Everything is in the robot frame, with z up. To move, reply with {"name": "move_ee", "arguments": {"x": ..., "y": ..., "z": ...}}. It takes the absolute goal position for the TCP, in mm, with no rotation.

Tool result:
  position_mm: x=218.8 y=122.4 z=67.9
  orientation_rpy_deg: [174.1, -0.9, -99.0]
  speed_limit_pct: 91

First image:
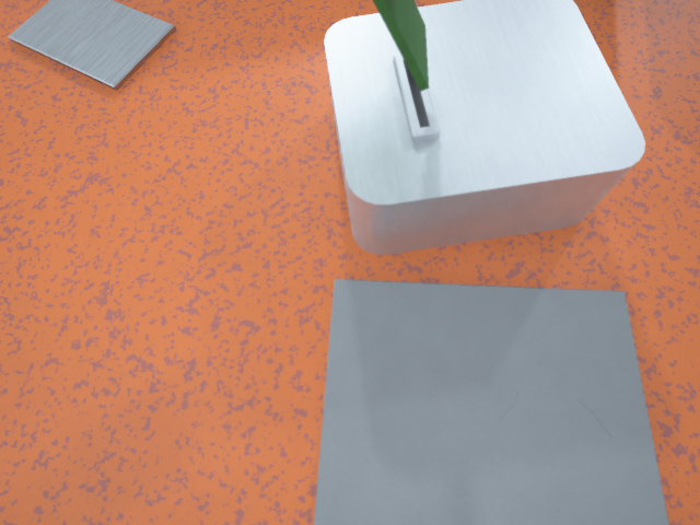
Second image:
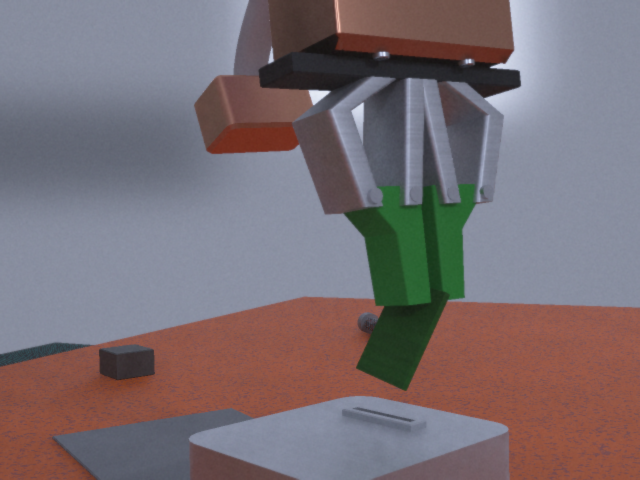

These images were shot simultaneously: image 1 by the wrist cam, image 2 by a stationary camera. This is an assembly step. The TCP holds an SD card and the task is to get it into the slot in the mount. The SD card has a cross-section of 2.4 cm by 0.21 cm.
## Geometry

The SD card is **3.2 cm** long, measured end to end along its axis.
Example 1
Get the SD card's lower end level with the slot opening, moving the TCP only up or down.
{"name": "move_ee", "arguments": {"x": 218.8, "y": 122.4, "z": 56.9}}
